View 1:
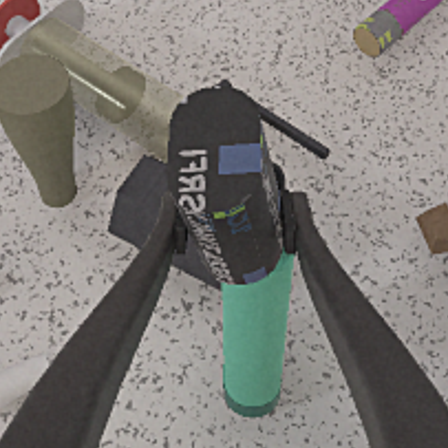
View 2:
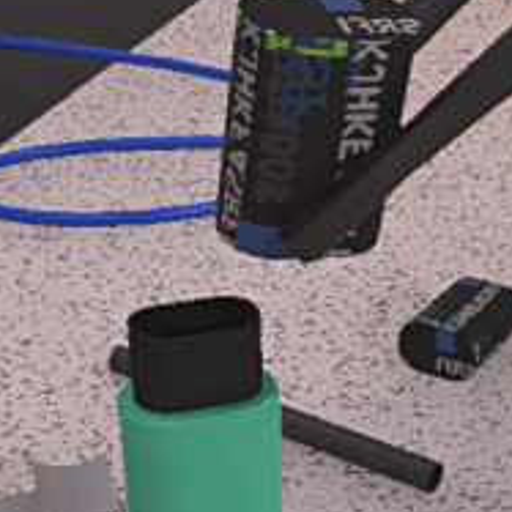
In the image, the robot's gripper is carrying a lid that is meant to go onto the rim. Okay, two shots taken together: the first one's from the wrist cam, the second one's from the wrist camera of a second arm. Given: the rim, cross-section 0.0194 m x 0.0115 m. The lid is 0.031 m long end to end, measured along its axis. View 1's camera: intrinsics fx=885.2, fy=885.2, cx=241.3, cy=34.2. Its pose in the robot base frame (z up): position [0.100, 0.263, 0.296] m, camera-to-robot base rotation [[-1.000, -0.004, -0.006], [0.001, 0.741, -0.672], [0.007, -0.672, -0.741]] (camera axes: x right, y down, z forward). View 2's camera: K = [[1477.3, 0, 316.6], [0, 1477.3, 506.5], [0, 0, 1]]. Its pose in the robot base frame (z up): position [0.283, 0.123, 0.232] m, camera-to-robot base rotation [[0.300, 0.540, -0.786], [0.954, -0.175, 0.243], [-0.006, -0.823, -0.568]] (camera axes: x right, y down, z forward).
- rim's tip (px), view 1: [259, 196]
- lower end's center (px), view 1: [241, 226]
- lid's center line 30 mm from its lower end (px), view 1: [215, 150]
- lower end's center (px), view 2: [297, 230]
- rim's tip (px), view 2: [193, 317]
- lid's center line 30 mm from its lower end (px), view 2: [328, 23]
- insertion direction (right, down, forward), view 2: [0.01, 0.82, 0.57]
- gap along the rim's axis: 13.2 mm
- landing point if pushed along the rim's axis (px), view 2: [298, 314]
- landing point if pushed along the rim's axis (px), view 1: [241, 259]
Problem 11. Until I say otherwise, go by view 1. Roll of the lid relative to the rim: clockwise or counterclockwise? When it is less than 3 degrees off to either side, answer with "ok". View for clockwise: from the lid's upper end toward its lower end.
ok
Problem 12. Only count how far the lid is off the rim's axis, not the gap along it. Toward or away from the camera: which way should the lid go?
Away from the camera
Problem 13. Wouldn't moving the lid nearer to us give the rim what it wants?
No
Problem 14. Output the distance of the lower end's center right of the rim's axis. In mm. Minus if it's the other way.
-3.4
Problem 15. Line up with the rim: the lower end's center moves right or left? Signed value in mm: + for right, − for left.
3.4
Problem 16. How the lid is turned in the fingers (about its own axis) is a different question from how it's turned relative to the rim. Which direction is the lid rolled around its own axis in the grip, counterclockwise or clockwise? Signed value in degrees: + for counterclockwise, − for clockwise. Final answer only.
0.2
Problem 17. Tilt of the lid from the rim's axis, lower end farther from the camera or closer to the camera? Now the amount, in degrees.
farther, 6.3 degrees
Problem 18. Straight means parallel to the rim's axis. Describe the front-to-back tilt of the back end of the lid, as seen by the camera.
Leaning toward the camera
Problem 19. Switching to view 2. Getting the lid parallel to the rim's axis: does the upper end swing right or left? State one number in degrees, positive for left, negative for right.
7.9
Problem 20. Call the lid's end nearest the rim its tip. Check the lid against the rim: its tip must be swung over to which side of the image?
Right
